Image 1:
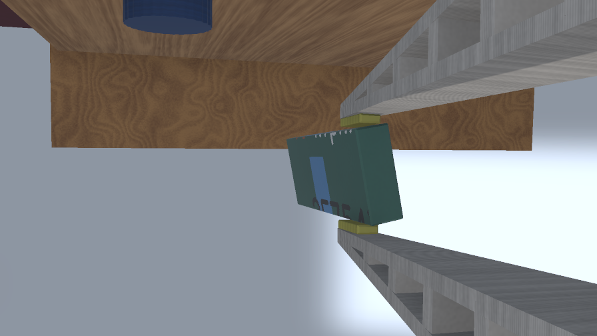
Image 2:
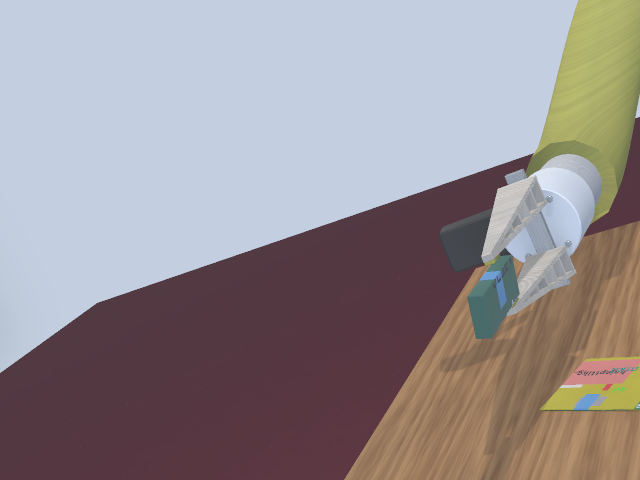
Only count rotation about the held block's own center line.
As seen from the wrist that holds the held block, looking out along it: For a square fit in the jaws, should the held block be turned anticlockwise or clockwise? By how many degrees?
Clockwise, 12.1 degrees

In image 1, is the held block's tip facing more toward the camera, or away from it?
Away
